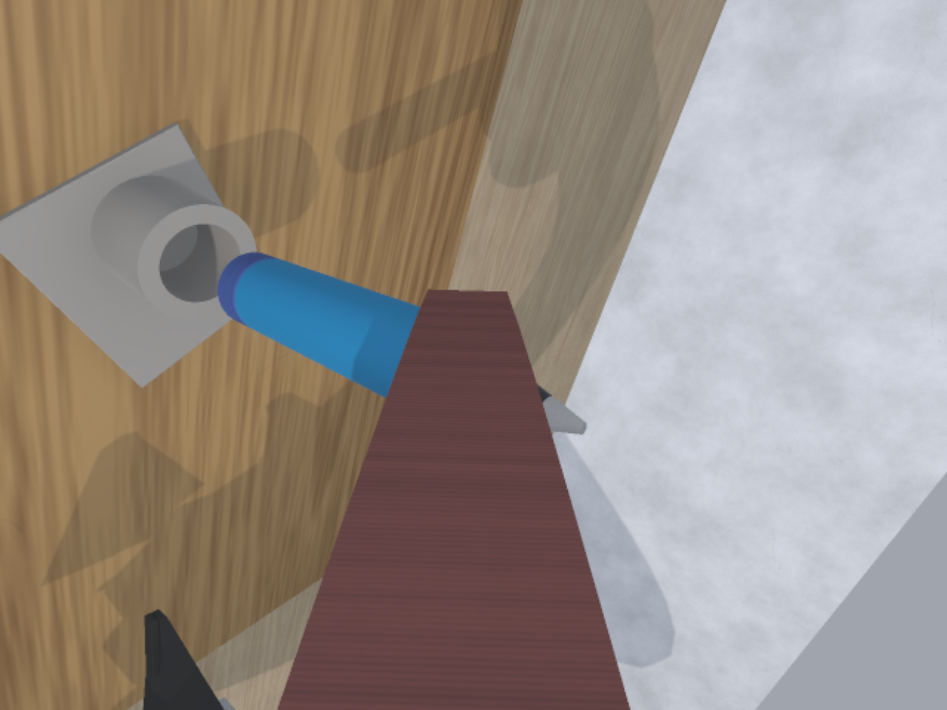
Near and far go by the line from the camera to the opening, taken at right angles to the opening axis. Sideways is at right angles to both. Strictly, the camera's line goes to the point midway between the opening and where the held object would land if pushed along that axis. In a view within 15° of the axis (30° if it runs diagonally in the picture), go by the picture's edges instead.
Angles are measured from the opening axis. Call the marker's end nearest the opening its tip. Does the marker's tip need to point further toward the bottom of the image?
No

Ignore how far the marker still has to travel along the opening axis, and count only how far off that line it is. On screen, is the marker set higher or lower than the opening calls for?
higher

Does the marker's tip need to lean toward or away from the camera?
It needs to lean toward the camera.

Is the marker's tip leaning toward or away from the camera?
It's leaning away from the camera.

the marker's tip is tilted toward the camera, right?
no

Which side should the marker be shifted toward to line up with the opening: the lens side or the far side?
the lens side

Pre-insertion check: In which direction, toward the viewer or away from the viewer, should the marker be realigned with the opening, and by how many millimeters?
Toward the viewer, 1 mm

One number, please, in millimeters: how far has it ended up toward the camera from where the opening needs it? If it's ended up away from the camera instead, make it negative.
-1 mm
